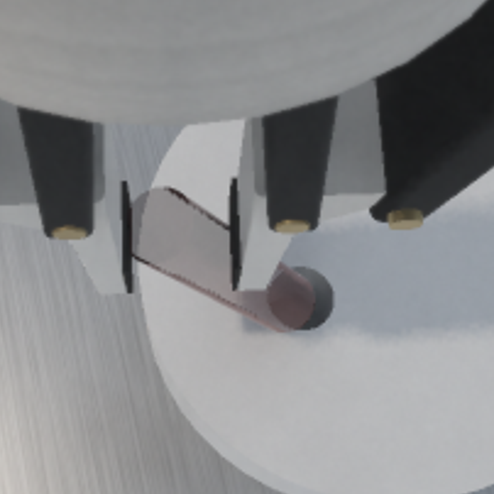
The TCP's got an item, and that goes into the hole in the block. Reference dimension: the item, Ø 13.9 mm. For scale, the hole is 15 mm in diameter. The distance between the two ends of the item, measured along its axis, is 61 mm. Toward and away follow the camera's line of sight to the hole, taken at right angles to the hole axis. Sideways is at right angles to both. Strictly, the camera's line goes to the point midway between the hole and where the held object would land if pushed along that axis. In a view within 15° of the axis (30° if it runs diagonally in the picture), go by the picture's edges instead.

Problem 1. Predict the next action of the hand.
Tilt the item's rear end 24° right and 11° farther from the camera, pivoting on its tip. Shift the item 2.5 mm right and 3.4 mm farther from the camera. Then guide it straight in.
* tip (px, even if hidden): (286, 303)
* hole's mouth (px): (301, 298)
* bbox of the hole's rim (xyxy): [268, 266, 334, 330]
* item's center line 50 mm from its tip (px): (186, 242)
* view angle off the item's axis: 25°
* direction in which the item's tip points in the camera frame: [0.48, 0.27, 0.83]
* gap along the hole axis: 4.0 mm
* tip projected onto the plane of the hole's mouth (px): (285, 307)
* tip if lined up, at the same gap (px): (303, 293)
